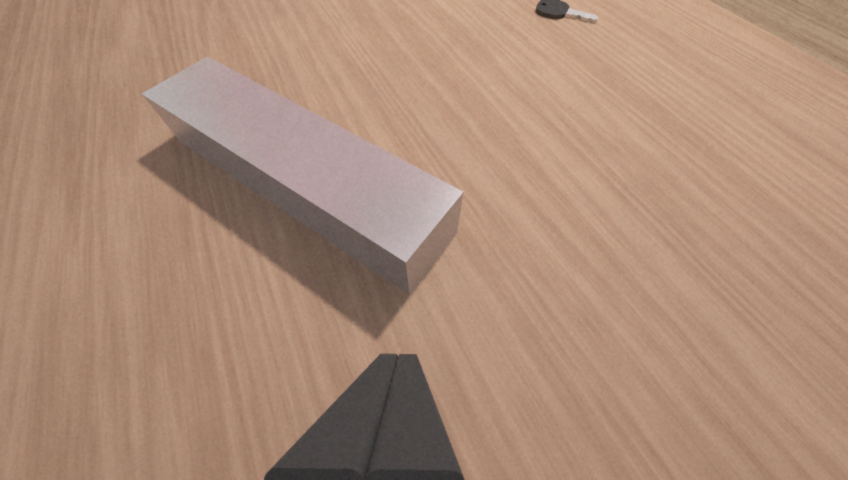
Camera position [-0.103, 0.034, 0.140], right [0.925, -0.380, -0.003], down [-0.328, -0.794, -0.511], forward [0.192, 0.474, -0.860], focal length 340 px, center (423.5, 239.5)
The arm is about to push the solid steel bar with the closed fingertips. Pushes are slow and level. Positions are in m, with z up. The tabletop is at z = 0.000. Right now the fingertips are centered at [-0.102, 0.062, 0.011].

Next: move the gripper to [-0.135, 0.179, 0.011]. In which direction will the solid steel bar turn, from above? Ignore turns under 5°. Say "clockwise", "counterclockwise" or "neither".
neither
